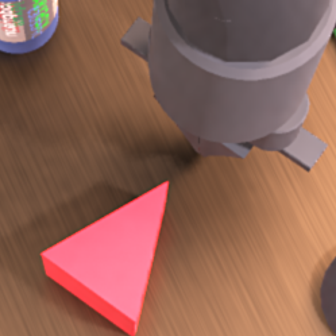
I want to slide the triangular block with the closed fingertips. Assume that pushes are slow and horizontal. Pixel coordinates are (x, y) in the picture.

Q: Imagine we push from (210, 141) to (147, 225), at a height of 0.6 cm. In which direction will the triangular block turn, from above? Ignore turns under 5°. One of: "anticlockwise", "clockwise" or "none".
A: none
